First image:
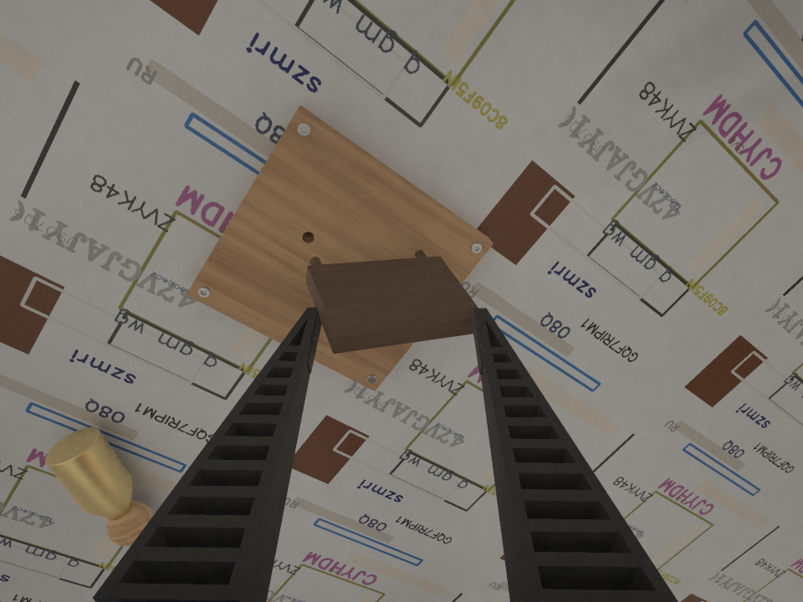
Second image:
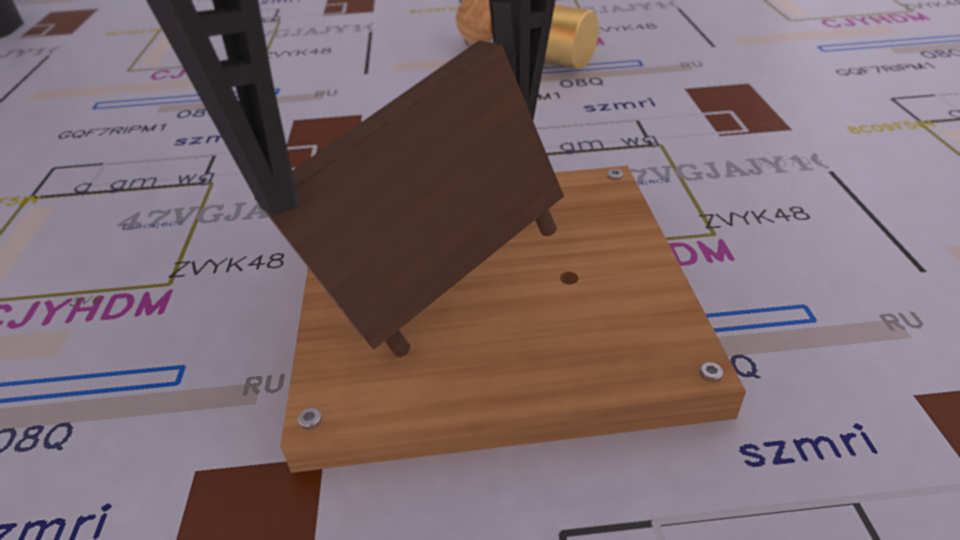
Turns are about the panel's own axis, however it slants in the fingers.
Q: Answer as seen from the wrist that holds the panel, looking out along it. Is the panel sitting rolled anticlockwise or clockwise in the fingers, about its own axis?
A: Clockwise
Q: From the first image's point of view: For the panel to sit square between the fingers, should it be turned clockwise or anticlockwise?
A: Anticlockwise
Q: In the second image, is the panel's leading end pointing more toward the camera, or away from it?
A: Away
